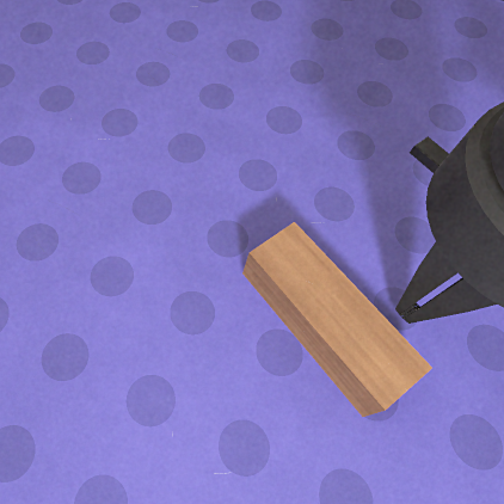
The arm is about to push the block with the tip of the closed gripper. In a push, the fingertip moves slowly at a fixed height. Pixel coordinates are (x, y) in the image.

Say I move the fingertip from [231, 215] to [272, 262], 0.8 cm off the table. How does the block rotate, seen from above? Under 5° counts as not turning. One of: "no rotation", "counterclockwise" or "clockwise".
no rotation
